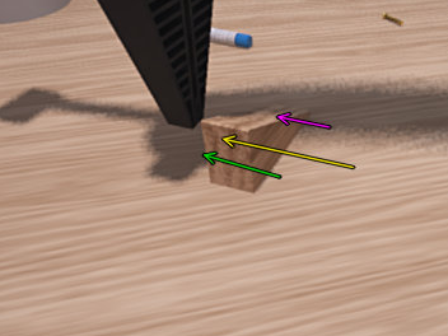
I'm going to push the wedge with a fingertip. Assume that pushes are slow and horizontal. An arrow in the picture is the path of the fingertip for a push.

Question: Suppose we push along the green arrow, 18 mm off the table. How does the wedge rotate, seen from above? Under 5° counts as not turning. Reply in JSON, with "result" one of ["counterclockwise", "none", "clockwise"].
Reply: {"result": "clockwise"}

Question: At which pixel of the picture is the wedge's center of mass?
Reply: [254, 138]

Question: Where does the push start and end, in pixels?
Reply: From [279, 176] to [204, 155]
